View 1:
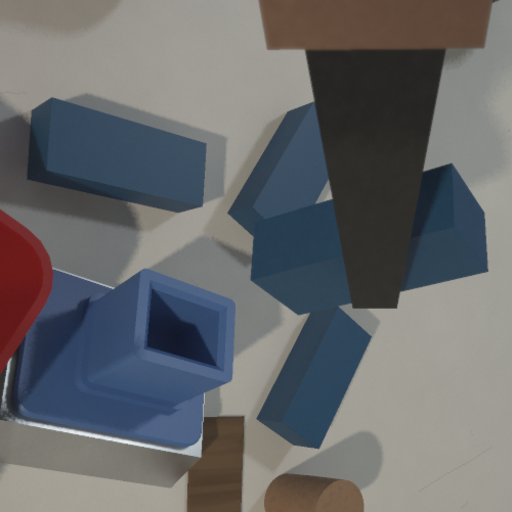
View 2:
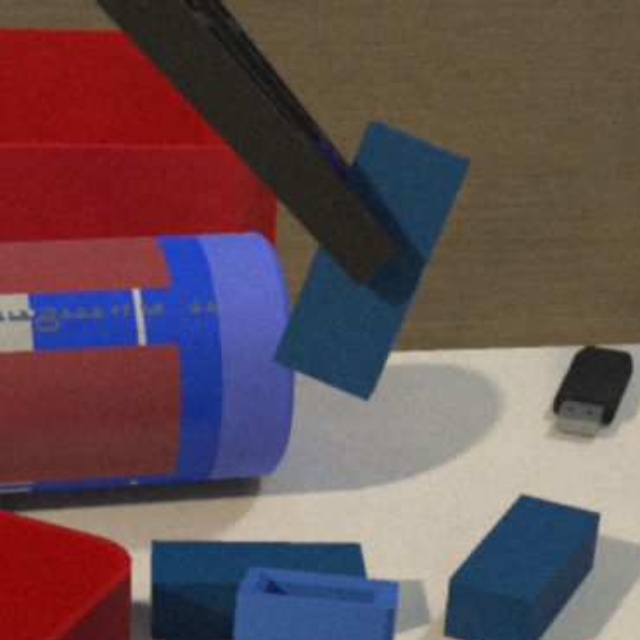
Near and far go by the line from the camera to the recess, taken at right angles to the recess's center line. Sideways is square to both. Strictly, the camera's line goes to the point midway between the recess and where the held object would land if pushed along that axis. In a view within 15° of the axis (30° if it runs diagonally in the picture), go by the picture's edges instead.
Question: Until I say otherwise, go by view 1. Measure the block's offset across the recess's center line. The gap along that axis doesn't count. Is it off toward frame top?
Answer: Yes

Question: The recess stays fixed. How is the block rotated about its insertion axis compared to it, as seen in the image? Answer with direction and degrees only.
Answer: clockwise 2 degrees

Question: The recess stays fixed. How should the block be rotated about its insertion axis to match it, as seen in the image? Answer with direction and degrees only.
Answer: counterclockwise 2 degrees

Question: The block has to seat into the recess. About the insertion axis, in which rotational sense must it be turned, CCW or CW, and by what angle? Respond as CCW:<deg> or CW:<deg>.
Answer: CCW:2

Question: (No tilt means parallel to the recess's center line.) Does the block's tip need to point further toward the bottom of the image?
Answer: Yes

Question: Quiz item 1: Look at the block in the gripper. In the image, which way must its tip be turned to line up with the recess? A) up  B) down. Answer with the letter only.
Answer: B

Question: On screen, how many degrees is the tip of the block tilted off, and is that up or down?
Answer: 12°, up

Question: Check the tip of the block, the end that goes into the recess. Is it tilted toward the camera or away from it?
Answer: Toward the camera

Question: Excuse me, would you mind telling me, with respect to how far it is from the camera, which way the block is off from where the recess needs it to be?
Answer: Too near the camera
